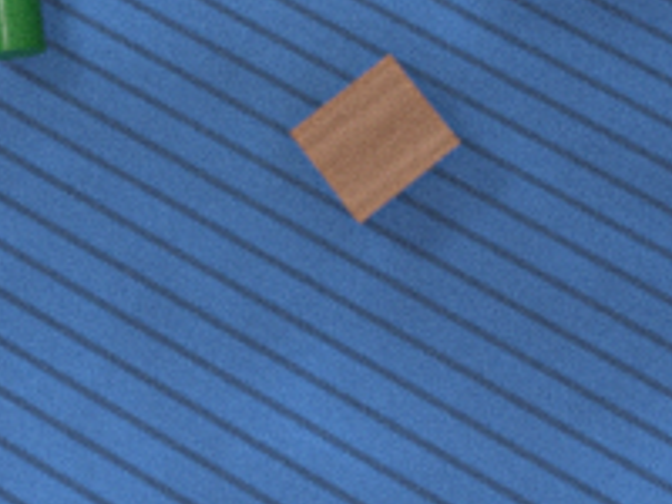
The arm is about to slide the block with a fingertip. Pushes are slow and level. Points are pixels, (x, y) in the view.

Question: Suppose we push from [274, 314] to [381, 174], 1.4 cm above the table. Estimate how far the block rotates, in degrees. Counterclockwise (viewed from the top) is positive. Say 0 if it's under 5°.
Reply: 41
